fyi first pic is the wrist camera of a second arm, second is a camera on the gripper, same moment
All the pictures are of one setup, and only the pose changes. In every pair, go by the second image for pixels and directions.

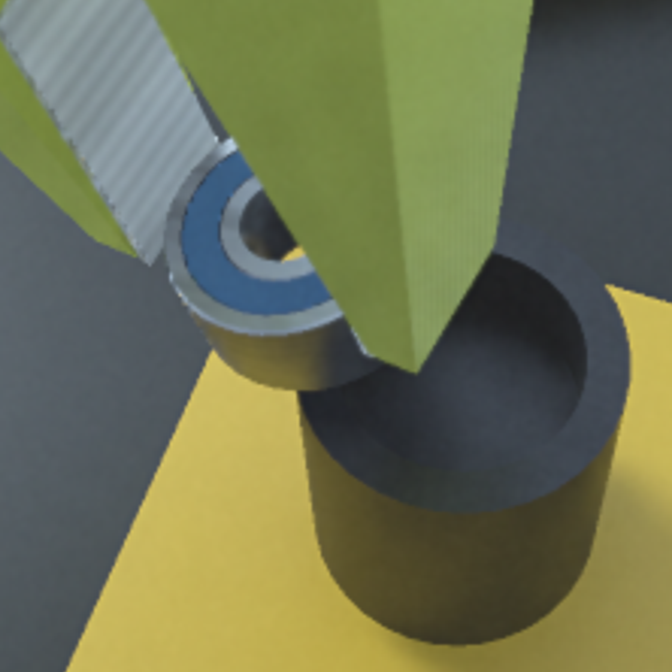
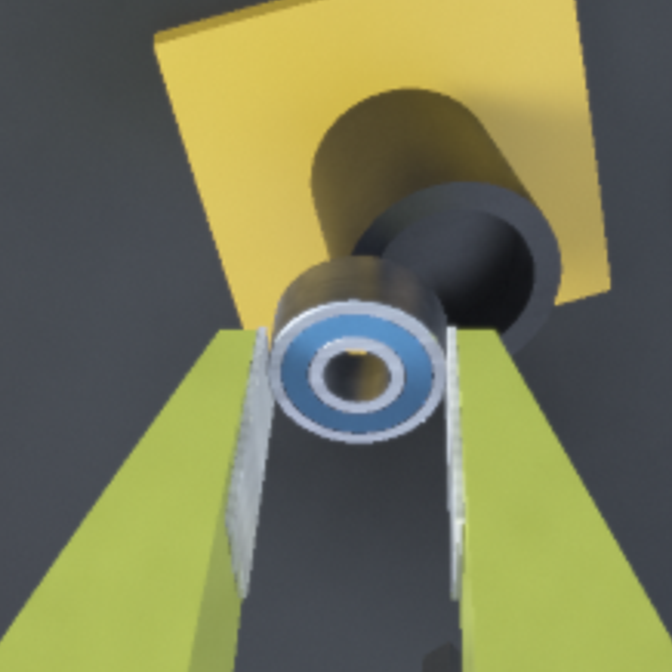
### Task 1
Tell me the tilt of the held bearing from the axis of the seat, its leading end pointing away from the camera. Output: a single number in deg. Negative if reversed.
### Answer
-1
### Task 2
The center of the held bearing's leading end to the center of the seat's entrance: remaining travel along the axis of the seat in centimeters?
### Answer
0.5 cm

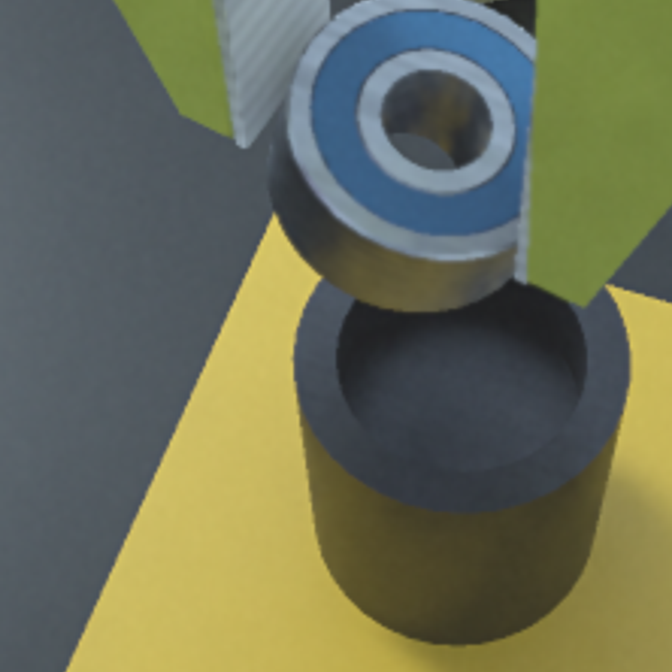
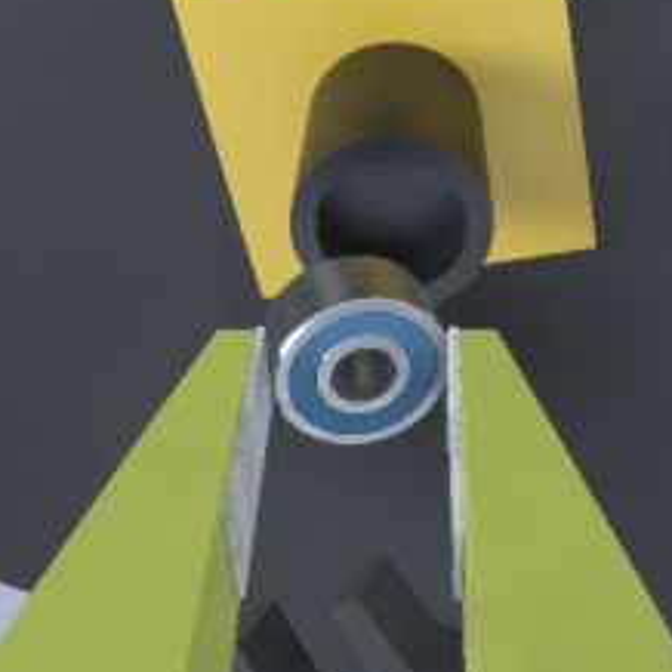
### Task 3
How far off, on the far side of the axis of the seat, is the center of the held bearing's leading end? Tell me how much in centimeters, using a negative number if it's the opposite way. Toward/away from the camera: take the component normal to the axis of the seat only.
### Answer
0.0
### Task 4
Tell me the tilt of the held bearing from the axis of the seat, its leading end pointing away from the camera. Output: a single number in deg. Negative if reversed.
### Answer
+2
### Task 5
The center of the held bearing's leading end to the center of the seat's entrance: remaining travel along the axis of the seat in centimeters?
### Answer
2.6 cm

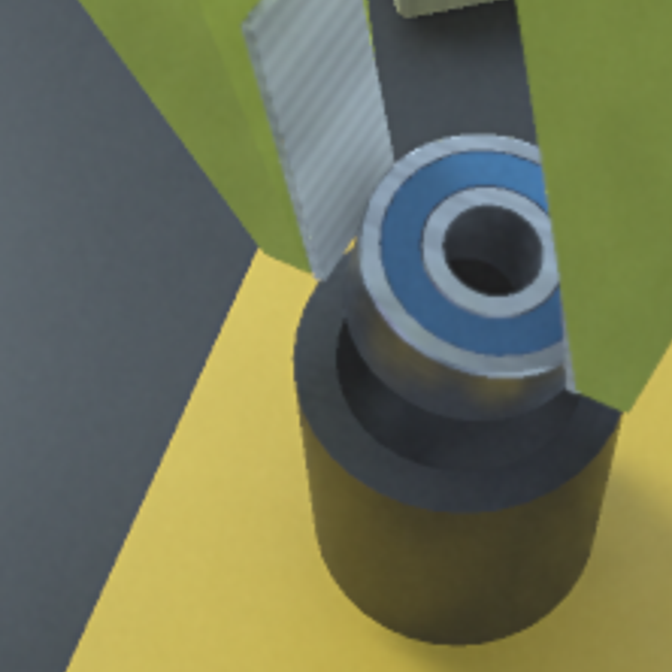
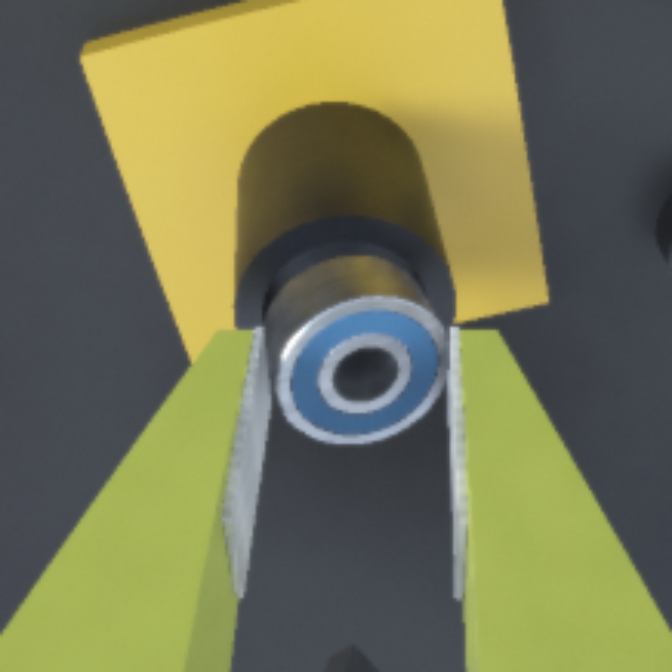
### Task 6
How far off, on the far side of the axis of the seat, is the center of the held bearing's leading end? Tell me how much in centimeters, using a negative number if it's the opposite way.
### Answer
-0.2
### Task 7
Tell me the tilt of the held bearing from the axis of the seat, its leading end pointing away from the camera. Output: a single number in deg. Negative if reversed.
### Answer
0
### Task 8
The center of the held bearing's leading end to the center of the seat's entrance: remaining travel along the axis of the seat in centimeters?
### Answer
0.7 cm

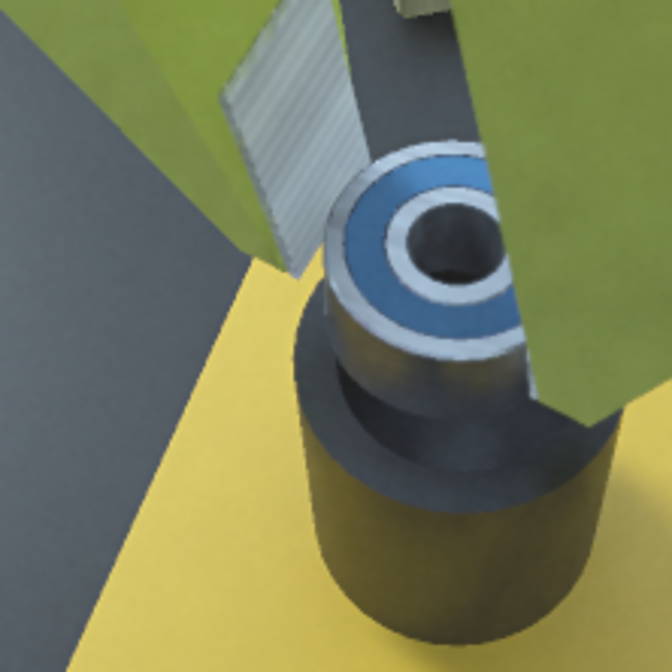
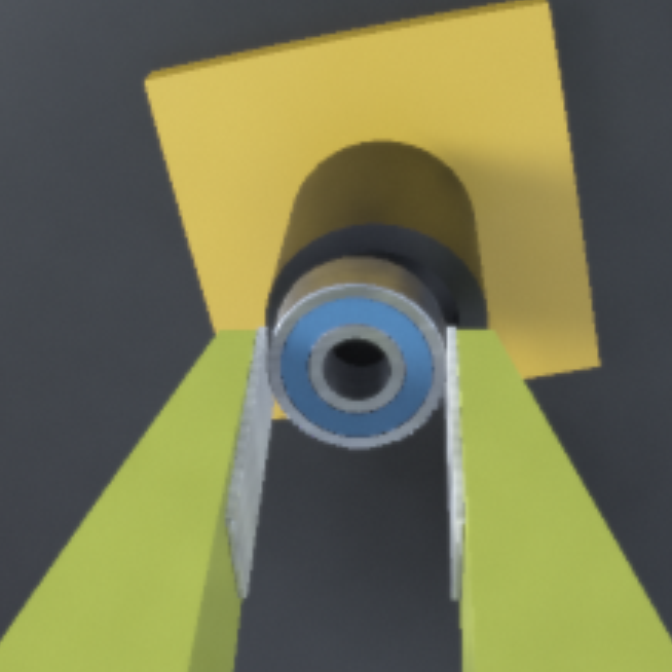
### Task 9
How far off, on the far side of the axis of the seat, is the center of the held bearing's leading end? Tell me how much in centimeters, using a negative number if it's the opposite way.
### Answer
-0.1
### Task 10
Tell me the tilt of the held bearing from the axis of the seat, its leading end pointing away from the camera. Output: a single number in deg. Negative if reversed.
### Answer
+4
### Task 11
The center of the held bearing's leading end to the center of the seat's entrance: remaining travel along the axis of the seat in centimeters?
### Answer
0.5 cm

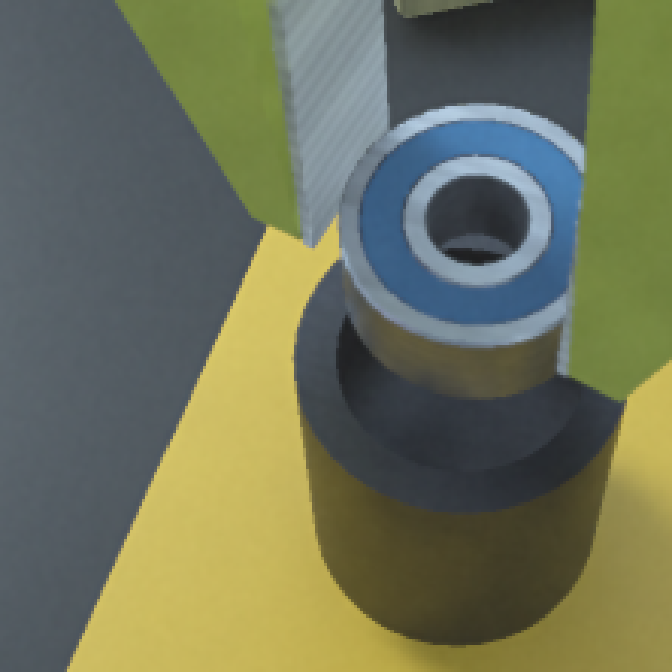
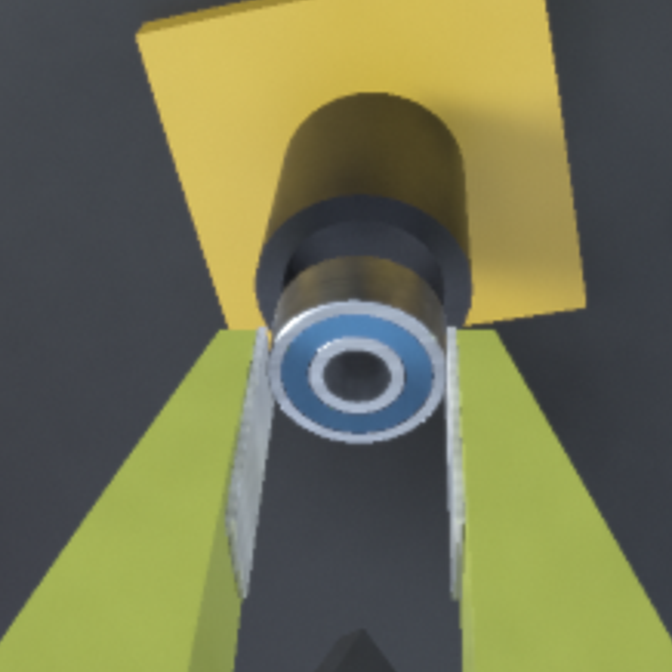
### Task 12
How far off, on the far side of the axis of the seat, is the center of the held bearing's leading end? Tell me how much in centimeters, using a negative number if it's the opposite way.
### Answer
-0.2
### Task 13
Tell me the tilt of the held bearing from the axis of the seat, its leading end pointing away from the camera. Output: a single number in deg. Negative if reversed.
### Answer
-2
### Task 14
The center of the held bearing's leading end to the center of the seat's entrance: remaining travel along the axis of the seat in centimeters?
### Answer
1.2 cm
